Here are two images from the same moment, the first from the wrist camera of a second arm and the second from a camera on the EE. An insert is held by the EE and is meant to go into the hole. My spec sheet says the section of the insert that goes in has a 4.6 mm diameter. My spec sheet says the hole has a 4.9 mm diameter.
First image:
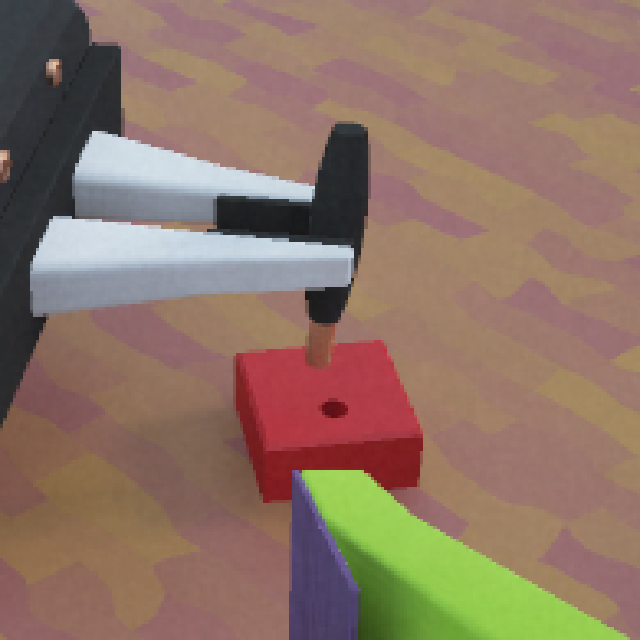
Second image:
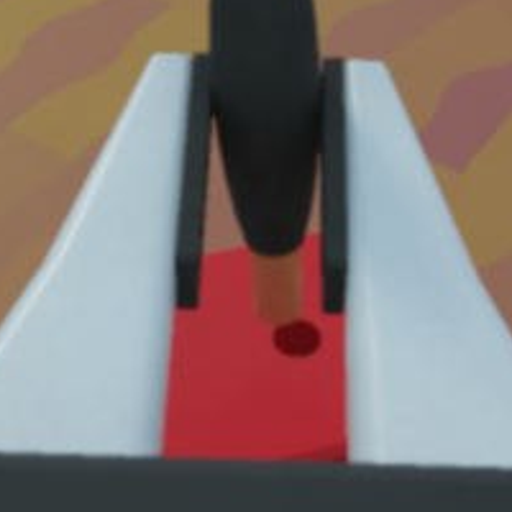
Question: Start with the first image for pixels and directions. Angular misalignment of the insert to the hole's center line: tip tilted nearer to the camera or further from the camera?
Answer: Nearer
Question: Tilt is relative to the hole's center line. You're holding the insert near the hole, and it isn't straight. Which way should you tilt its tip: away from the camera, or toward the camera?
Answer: away
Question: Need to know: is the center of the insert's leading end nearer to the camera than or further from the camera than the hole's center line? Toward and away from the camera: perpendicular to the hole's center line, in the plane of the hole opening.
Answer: Further
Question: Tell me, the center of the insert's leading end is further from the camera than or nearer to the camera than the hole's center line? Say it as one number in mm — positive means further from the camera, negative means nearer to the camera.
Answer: 2
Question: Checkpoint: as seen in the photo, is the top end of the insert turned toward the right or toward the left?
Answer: right
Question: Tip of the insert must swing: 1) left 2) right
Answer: 2
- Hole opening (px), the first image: [334, 408]
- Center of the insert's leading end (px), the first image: [317, 361]
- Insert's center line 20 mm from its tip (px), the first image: [332, 259]
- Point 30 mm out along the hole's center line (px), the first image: [343, 262]
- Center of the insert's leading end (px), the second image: [278, 308]
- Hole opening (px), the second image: [297, 338]
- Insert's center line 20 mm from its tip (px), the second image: [269, 142]
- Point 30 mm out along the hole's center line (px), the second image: [310, 112]
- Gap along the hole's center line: 8 mm
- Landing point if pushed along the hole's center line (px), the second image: [276, 365]
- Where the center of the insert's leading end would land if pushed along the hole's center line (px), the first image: [315, 400]
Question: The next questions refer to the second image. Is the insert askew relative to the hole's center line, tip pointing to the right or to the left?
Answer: Right
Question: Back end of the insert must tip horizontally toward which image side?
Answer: Right
